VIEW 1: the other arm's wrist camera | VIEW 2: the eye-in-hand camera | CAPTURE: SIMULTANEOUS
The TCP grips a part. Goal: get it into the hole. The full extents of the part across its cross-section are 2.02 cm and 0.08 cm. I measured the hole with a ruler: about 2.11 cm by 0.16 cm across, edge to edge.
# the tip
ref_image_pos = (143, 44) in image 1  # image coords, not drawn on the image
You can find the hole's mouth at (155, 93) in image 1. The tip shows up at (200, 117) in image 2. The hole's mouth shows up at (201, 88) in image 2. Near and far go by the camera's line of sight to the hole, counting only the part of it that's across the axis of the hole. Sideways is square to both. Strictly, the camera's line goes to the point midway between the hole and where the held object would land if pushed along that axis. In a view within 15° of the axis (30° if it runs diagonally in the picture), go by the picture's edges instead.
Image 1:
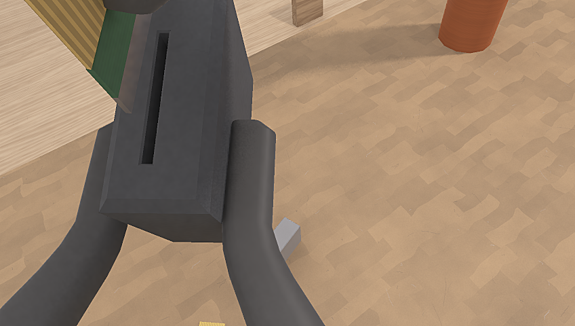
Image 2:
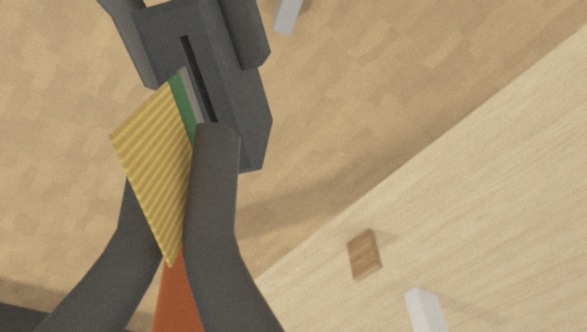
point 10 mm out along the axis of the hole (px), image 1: (126, 55)
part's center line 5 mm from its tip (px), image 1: (127, 19)
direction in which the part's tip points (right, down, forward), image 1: [0.04, 0.33, 0.94]
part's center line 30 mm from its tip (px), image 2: (146, 200)
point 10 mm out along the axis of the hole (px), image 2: (188, 103)
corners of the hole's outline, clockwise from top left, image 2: (179, 37), (186, 35), (221, 134), (214, 135)
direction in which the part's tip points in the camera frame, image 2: [0.04, -0.47, 0.88]
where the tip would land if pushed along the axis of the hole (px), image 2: (207, 107)
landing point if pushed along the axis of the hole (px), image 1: (159, 69)

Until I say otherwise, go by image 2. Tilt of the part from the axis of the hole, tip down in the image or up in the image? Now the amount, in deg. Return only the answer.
up, 2 deg

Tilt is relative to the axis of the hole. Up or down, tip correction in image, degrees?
Down 2°

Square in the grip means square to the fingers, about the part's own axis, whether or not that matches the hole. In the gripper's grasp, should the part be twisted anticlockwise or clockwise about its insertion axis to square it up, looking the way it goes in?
Clockwise

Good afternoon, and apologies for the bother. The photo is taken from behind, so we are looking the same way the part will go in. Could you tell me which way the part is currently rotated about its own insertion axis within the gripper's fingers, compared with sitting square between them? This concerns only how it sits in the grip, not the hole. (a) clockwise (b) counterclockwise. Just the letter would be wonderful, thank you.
b

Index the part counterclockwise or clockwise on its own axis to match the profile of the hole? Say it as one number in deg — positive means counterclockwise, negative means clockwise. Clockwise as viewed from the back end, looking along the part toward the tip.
2

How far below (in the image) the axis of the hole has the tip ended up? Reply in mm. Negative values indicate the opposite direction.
3.9

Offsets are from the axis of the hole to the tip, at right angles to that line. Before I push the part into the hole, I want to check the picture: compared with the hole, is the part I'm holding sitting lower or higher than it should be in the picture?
lower

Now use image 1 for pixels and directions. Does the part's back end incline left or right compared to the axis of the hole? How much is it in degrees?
right, 1 deg

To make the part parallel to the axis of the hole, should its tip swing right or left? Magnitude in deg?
right, 1 deg
